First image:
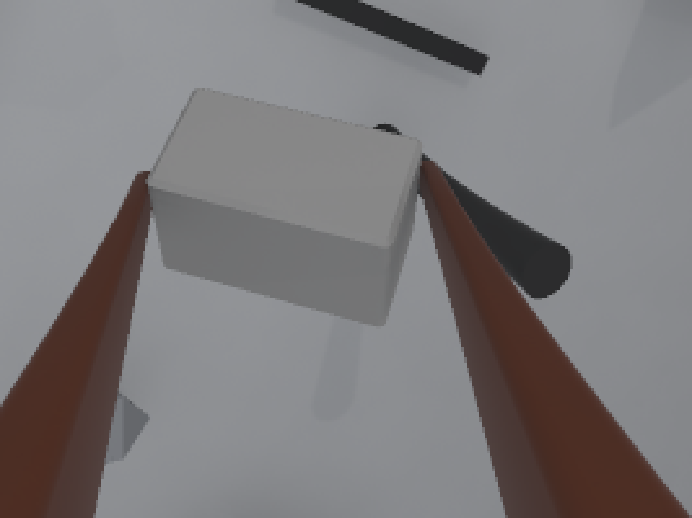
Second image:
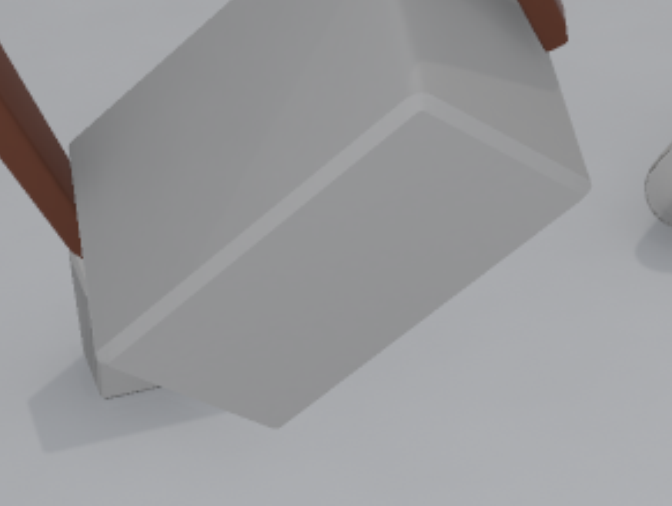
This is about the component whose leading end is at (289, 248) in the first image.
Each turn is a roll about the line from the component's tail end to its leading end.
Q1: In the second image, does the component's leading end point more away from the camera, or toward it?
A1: Toward
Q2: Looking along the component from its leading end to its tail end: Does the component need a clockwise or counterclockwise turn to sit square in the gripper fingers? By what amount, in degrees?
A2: 20.0° clockwise
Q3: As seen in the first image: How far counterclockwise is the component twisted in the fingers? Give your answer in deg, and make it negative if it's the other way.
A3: -20.0
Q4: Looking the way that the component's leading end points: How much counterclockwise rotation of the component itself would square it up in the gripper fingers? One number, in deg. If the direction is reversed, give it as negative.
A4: +20.0
